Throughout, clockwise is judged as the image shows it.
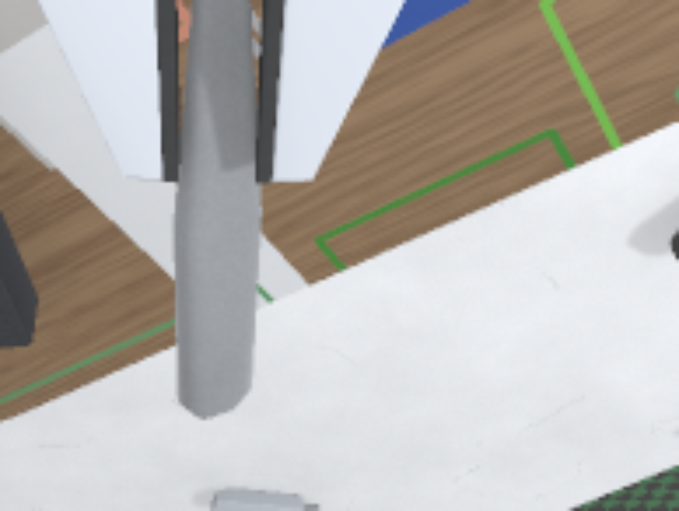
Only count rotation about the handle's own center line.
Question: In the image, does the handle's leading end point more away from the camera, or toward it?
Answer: away
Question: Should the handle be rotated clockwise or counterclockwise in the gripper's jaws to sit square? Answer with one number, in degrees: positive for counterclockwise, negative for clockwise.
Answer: -25
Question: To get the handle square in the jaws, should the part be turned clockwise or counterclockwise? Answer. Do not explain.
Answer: clockwise
